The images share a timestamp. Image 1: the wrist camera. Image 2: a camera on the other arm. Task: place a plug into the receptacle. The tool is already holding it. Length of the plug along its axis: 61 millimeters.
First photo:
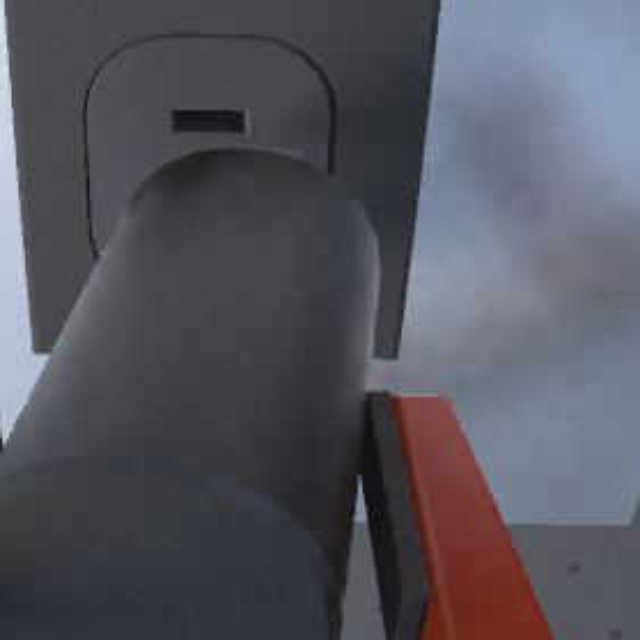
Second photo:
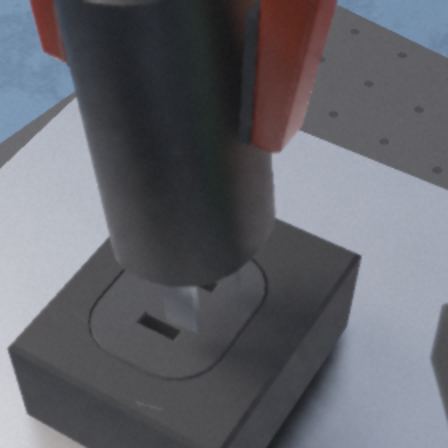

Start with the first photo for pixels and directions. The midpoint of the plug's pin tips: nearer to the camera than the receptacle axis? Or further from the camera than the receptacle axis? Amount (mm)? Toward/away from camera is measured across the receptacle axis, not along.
1.4 mm further
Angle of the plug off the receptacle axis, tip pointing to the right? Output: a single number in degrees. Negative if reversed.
9
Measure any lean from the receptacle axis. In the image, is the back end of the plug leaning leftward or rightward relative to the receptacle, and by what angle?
Leftward, 9°
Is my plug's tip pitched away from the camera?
Yes.
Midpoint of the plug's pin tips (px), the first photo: (268,209)
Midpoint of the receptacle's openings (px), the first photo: (209,177)
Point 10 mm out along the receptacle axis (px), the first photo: (208,223)
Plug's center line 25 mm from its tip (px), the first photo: (232,333)
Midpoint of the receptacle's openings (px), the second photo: (179,301)
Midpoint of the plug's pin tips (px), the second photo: (205,302)
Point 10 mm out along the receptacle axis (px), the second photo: (178,265)
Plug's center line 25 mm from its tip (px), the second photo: (187,184)
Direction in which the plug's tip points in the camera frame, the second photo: [0.11, 0.66, 0.75]
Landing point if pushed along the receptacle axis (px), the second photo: (205,320)
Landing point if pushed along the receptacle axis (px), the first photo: (266,187)
